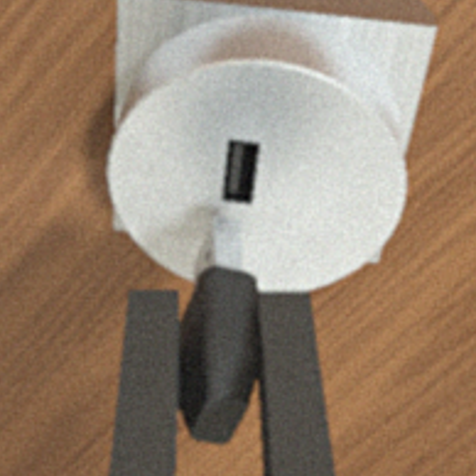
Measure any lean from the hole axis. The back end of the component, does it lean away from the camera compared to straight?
Yes
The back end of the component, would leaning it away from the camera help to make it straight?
No
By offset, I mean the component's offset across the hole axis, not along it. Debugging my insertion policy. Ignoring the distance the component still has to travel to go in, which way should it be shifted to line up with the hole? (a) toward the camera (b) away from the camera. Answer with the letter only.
a
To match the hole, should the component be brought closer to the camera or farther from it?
Closer
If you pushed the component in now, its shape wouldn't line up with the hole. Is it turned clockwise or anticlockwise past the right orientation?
It's turned clockwise past it.
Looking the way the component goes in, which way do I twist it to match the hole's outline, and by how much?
Counterclockwise, 13°
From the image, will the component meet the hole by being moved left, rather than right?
No
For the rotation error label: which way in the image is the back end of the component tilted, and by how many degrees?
Right, 6°
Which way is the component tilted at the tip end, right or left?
Left
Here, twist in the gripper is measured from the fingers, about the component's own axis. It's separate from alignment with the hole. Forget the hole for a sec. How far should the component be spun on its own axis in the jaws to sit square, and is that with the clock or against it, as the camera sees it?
17 degrees against the clock
